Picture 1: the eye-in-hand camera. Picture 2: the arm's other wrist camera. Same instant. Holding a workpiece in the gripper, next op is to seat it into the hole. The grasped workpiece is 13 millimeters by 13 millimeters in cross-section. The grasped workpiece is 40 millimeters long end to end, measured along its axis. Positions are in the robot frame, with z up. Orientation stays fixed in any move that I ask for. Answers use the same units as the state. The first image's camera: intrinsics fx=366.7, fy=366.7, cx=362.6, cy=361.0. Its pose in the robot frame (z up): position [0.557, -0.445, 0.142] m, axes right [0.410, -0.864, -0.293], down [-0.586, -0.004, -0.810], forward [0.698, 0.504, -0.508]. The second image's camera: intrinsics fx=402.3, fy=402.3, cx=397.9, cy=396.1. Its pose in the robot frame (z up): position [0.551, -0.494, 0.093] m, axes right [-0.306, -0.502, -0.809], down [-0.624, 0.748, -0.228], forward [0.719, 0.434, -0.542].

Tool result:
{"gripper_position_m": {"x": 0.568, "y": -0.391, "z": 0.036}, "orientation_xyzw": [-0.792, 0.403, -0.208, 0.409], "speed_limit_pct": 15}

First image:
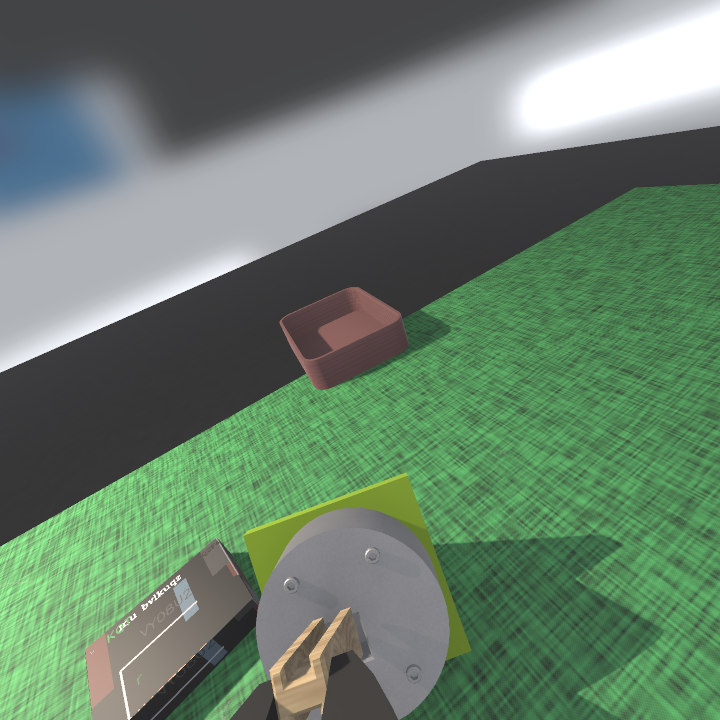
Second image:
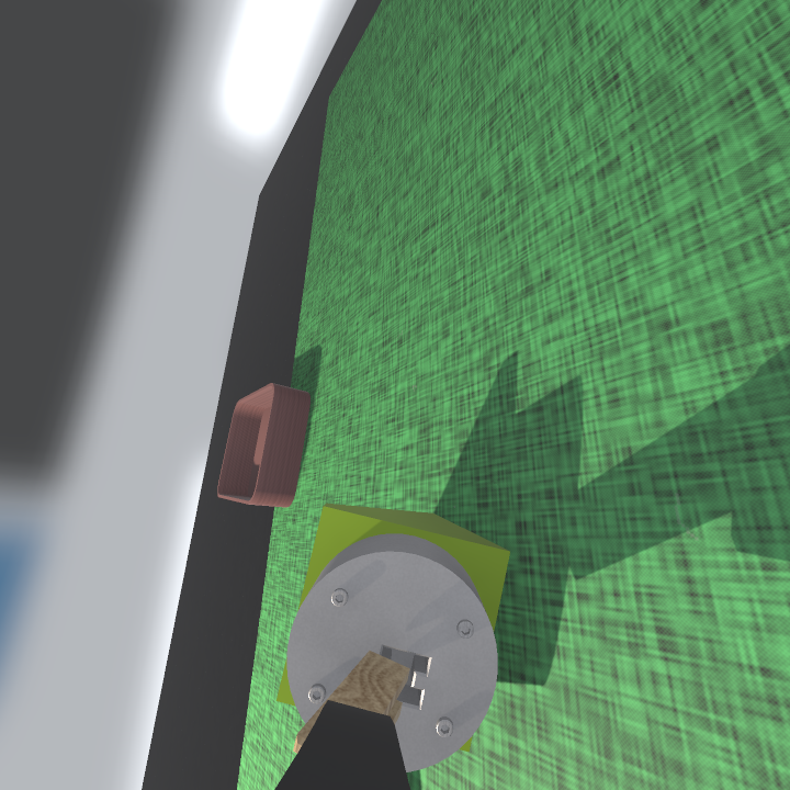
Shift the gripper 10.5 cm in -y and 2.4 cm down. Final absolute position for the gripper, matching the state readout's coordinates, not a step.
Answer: {"x": 0.568, "y": -0.496, "z": 0.012}
